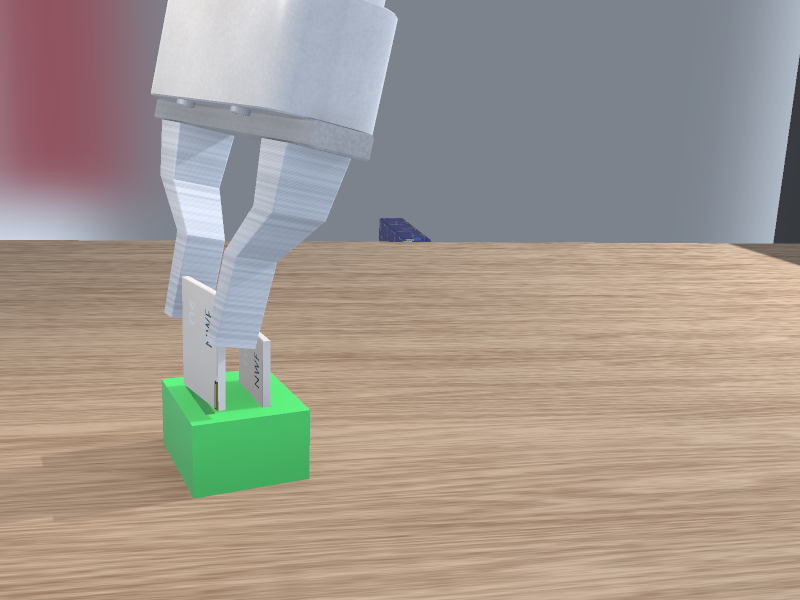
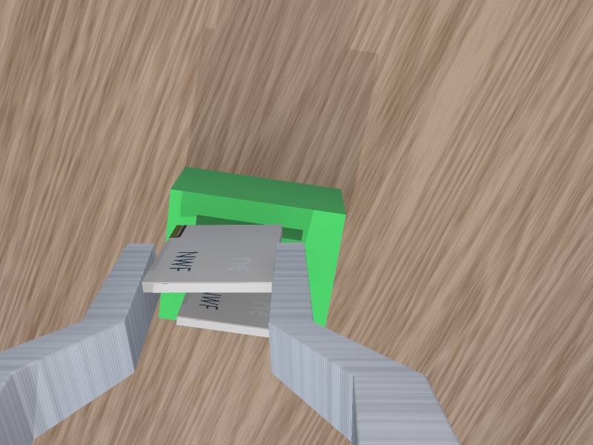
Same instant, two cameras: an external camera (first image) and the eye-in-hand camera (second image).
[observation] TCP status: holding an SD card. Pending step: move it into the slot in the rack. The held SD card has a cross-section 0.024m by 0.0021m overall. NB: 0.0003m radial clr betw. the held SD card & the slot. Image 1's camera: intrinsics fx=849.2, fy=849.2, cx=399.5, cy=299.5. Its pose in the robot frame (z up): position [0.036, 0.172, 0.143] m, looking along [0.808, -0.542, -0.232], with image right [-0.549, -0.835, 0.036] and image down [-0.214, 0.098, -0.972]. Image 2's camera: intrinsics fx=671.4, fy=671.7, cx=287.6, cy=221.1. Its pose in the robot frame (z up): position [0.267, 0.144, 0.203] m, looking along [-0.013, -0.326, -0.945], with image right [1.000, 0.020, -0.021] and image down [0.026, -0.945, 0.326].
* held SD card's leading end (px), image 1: [203, 397]
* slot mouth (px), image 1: [199, 399]
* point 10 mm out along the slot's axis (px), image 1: [199, 365]
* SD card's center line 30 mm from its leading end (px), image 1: [202, 292]
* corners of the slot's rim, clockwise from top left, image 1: [185, 386], [194, 385], [215, 413], [205, 414]
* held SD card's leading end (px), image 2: [229, 228]
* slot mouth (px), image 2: [249, 227]
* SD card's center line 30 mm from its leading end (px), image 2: [208, 283]
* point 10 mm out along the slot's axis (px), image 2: [245, 243]
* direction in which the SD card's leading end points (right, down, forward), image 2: [0.05, -0.32, 0.95]
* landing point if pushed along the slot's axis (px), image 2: [230, 225]
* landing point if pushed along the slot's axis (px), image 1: [203, 404]
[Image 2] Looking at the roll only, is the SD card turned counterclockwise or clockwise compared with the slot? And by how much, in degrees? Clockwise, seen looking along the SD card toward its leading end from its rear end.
counterclockwise, 10 degrees
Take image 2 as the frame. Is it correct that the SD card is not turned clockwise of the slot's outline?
Yes
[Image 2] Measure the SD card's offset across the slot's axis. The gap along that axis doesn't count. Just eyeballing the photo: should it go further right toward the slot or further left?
It should go further right.
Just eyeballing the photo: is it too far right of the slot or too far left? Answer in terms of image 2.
It's too far left.
